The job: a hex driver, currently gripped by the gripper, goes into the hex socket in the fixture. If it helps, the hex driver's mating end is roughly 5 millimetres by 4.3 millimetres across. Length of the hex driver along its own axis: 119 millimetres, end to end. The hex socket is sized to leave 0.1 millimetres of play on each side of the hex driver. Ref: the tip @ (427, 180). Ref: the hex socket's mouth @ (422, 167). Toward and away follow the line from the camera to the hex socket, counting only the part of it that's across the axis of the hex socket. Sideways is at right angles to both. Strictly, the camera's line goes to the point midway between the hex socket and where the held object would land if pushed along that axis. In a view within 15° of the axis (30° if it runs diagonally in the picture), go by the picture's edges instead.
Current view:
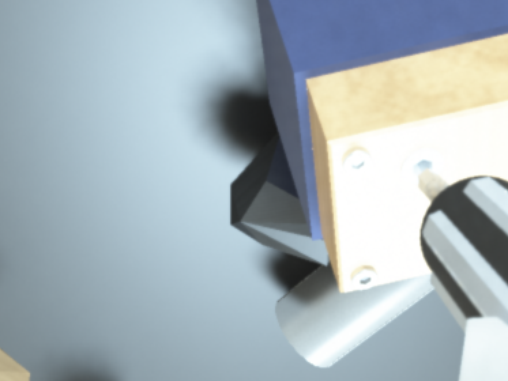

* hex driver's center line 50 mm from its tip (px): (486, 242)
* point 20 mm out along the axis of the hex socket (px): (449, 234)
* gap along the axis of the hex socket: 0.9 cm
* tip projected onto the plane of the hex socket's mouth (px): (415, 149)
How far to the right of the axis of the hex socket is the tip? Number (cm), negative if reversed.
0.0
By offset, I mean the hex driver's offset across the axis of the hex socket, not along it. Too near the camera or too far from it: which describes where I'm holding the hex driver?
Too near the camera.
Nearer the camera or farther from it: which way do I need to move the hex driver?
Farther from it.
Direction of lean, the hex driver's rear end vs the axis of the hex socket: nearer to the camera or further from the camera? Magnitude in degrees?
nearer, 32 degrees
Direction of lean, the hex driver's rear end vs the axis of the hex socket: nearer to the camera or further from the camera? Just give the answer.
nearer
